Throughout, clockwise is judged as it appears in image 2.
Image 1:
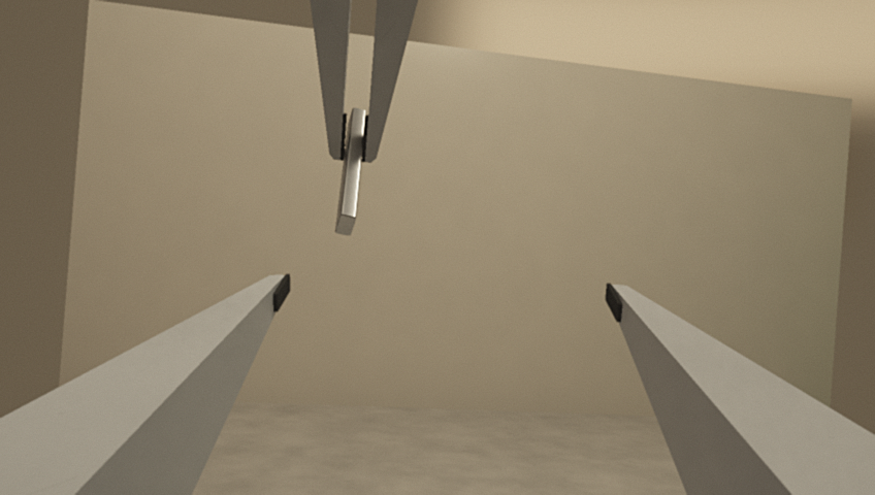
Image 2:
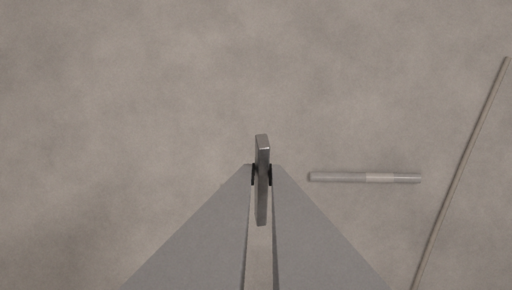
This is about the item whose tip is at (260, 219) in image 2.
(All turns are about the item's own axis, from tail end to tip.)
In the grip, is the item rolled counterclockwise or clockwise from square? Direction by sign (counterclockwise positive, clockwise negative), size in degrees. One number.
11
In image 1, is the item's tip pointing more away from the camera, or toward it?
toward
